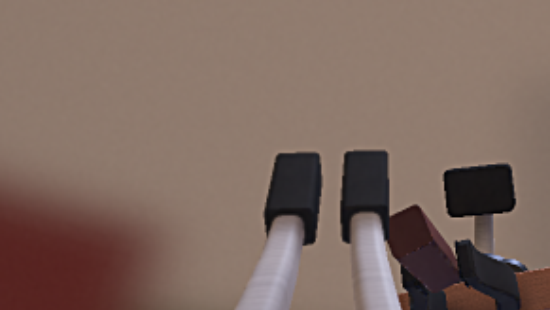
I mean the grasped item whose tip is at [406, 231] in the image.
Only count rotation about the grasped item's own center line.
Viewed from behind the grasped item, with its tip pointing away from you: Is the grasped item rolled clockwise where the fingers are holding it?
Yes
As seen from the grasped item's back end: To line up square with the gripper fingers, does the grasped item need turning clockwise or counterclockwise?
Counterclockwise
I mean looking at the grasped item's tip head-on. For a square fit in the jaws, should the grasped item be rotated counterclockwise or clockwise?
Clockwise
